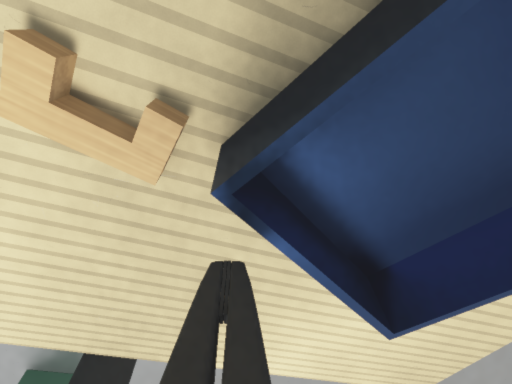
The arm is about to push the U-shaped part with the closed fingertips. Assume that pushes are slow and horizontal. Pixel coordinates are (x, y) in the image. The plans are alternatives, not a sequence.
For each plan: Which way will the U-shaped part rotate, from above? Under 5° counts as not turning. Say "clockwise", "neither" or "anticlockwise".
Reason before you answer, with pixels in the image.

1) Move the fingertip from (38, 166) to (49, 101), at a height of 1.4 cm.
Center of mass: (99, 122)
Looking along the push, its line passes 2.5 cm left of the center of mass.
Pushing on the left turns it clockwise.
Answer: clockwise

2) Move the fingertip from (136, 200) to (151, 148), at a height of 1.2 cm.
Center of mass: (99, 122)
Looking along the push, its line passes 3.3 cm right of the center of mass.
Pushing on the right turns it counterclockwise.
Answer: anticlockwise
